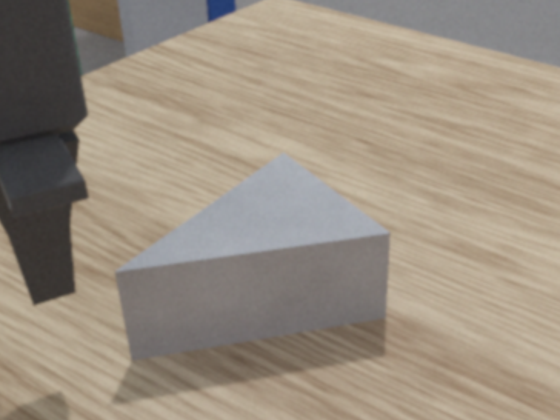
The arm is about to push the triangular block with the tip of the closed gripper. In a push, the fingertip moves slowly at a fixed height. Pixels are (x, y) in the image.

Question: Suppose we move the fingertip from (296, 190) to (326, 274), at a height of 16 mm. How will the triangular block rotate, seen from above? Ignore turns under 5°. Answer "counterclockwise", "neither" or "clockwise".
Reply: clockwise
